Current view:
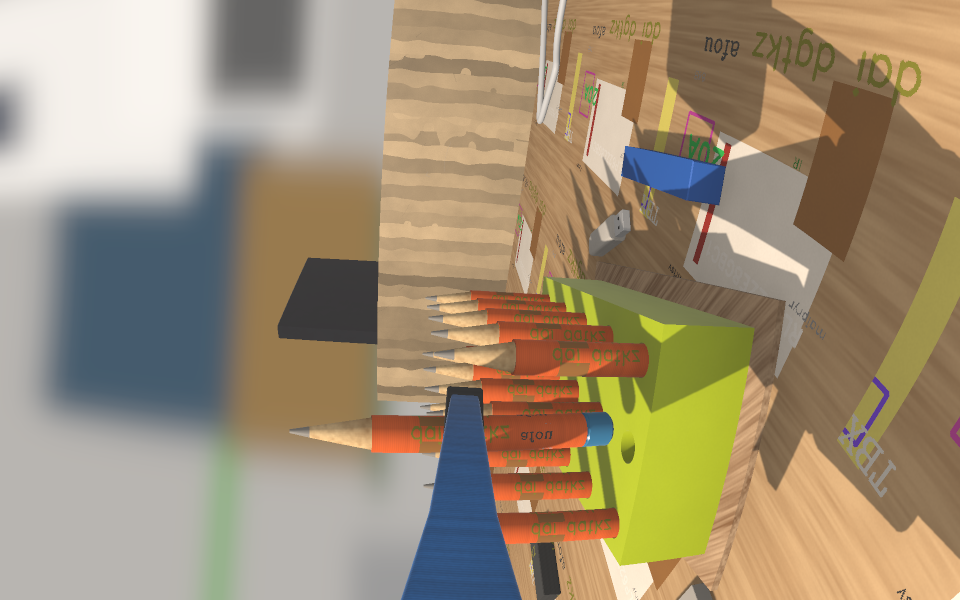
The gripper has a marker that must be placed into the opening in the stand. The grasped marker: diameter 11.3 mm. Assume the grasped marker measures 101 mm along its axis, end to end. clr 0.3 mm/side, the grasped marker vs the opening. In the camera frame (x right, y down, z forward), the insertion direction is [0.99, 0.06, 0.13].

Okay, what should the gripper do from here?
Swing the marker's rear end 2° toward the top of the picture and 6° to the far side, pivoting on its leading end. Move the marker 6.6 mm toward the bottom of the picture and 5.2 mm to the far side. Then slide it straight in.
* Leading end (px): (607, 428)
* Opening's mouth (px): (627, 446)
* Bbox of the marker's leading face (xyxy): [600, 414, 613, 442]
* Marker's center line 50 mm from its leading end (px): (458, 433)
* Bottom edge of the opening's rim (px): (627, 463)
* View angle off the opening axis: 66°
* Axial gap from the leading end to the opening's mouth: 9.9 mm
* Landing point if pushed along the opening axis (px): (633, 427)
